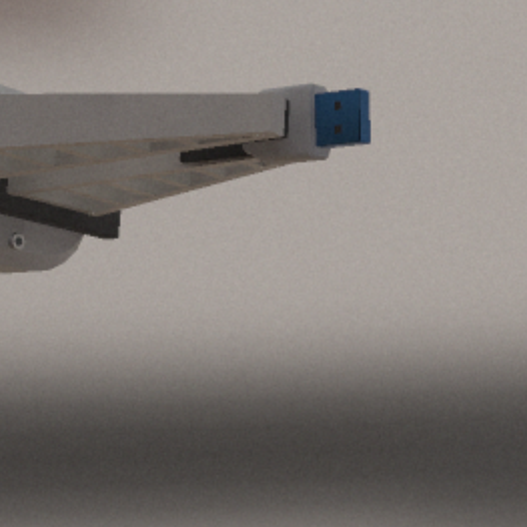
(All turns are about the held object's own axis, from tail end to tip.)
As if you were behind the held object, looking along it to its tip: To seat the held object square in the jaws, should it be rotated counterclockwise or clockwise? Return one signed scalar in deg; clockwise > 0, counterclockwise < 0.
-6.6
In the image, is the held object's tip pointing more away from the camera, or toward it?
toward
